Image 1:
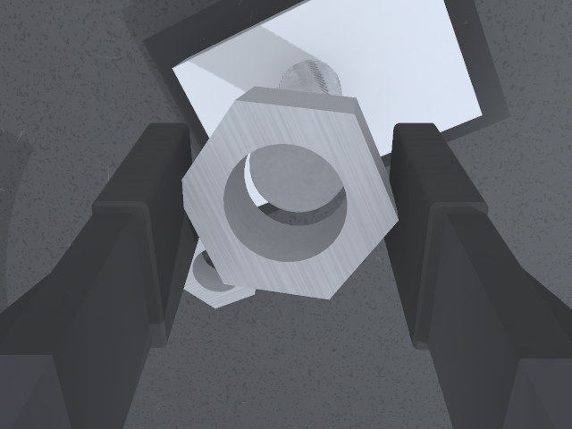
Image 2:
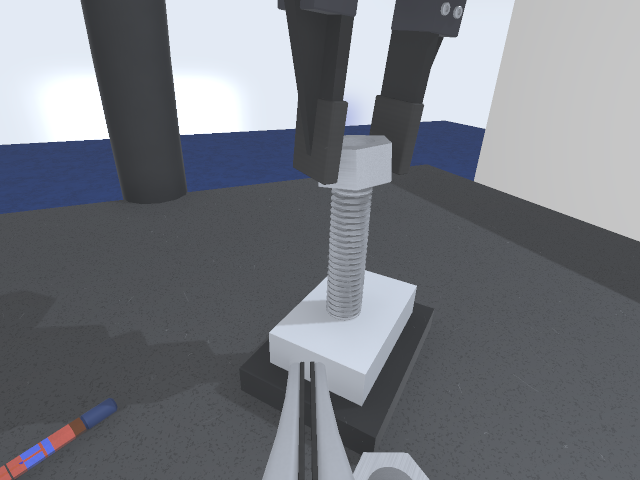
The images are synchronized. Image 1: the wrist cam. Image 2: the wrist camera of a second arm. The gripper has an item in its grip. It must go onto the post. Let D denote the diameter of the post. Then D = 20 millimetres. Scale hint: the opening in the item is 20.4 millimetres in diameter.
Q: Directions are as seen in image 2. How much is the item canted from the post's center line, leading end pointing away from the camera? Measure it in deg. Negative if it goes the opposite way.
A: -1

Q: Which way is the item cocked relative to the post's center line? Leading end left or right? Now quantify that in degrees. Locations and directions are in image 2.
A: 5° right
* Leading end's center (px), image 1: [296, 176]
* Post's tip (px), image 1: [297, 168]
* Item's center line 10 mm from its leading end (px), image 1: [289, 192]
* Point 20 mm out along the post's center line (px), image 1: [290, 209]
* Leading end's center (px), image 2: [352, 178]
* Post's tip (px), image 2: [352, 186]
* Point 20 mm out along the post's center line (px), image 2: [355, 143]
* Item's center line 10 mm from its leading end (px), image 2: [352, 157]
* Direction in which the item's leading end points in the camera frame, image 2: [0.06, 0.90, 0.43]
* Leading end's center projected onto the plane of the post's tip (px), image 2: [352, 186]
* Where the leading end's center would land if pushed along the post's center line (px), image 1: [297, 169]
